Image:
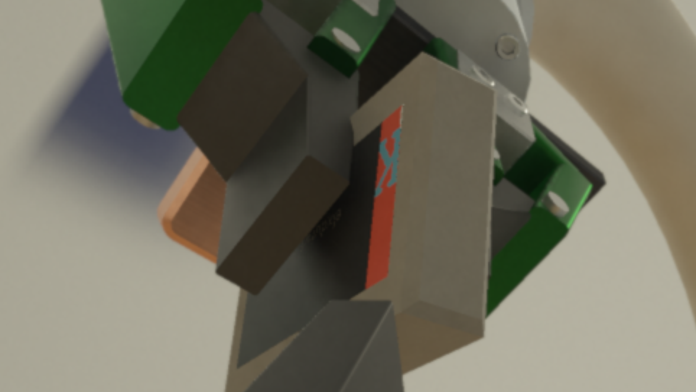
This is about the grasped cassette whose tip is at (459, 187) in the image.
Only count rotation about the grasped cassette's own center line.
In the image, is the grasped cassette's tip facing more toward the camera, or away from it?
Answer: toward
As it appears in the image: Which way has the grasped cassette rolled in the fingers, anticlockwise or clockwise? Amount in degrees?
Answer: 15.2° anticlockwise
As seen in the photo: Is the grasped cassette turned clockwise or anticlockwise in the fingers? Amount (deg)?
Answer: 15.2° anticlockwise
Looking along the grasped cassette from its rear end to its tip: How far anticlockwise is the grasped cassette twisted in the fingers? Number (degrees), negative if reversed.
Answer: -15.2
